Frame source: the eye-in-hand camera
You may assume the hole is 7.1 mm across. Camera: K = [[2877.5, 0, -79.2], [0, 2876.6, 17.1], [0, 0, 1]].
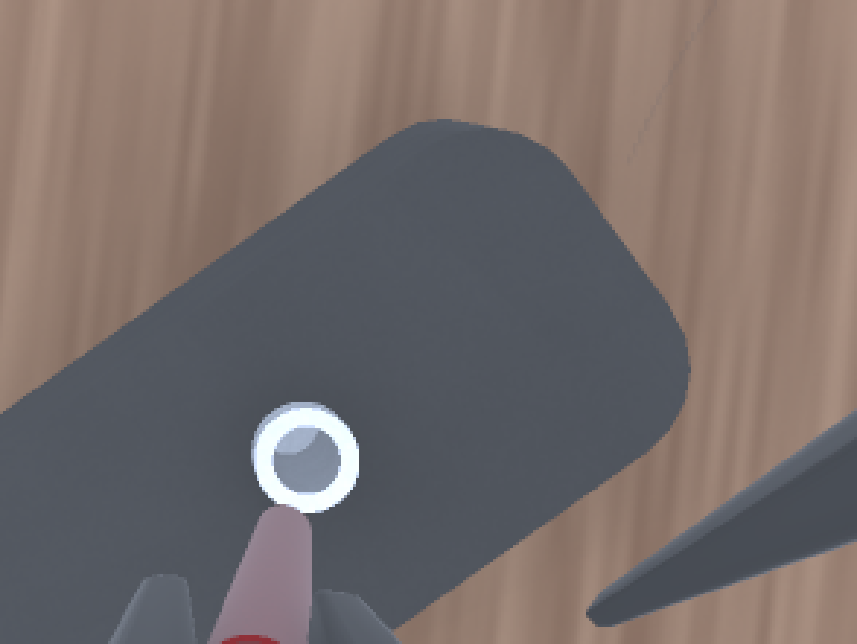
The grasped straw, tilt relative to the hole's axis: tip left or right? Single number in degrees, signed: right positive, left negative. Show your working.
Tip at [283, 532]
50 mm back along its center line: [277, 562]
If it were straight, that would be at [323, 635]
The difference has a component of 45.5 px left
At about 12.22 px/mm, that's 45.5 / 12.22 = 3.7 mm
Its rear end leans asin(3.7 / 50) = 4° that way, so its tip points right
Answer: 4

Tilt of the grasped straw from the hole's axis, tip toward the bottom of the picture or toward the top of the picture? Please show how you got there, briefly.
Tip at [283, 532]
50 mm back along its center line: [277, 562]
If it were straight, that would be at [323, 635]
The difference has a component of 71.8 px toward the top of the picture
At about 12.16 px/mm, that's 71.8 / 12.16 = 5.9 mm
Its rear end leans asin(5.9 / 50) = 7° that way, so its tip points toward the bottom of the picture
Answer: Down

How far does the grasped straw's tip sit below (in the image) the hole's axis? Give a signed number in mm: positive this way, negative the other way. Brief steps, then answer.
Tip at [283, 532], hole at [306, 460]
Gap along the axis ≈ 14.9 mm
Pushed straight in, it lands at [274, 508]
Its miss has a component of 48.3 px toward the bottom of the picture
Scale that way ≈ 9.56 px/mm
Offset = 48.3 / 9.56 = 5.1 mm
Answer: 5.1

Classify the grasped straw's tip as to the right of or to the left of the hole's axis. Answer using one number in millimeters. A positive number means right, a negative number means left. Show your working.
Tip at [283, 532], hole at [306, 460]
Gap along the axis ≈ 14.9 mm
Pushed straight in, it lands at [274, 508]
Its miss has a component of 32.6 px left
Scale that way ≈ 9.61 px/mm
Offset = 32.6 / 9.61 = 3.4 mm
Answer: -3.4
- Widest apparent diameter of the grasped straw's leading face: 56 px
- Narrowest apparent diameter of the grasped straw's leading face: 55 px
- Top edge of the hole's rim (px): [306, 426]
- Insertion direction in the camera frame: [0.06, 0.01, 1.00]
